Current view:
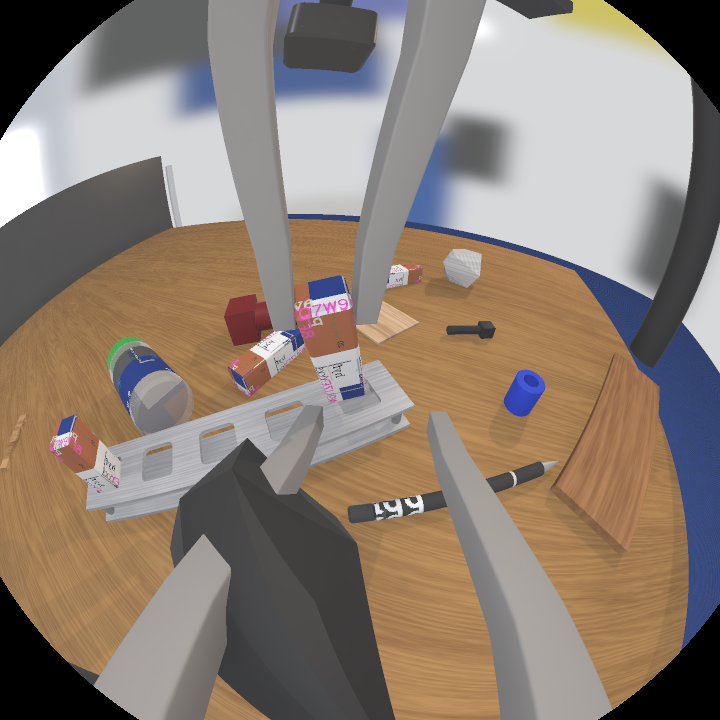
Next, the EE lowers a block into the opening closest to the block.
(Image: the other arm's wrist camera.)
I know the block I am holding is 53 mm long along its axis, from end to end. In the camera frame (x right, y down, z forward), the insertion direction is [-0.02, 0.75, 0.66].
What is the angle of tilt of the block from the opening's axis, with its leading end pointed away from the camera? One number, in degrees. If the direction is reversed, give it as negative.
12
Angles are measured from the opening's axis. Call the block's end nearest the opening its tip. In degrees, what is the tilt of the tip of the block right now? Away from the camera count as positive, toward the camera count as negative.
+12°
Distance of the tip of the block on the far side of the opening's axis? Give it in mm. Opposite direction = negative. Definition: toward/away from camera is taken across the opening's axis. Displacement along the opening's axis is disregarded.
-0.8
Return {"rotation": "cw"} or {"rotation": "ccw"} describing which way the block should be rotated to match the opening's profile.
{"rotation": "ccw"}
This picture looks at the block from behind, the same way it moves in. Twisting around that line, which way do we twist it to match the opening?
Counterclockwise.
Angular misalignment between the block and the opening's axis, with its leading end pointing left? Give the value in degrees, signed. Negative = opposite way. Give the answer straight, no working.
-6
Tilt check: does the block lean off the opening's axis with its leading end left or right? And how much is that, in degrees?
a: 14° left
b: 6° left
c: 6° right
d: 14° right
c
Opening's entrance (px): (356, 395)
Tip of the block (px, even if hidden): (344, 383)
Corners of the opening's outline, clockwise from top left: (330, 388), (365, 376), (383, 402), (346, 417)
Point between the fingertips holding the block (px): (324, 316)
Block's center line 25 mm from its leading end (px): (335, 350)
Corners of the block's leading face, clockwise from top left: (325, 373), (357, 366), (364, 394), (330, 402)
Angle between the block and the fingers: 12°
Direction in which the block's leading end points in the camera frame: [0.07, 0.59, 0.80]
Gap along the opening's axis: 9.8 mm
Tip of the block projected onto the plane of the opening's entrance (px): (345, 397)
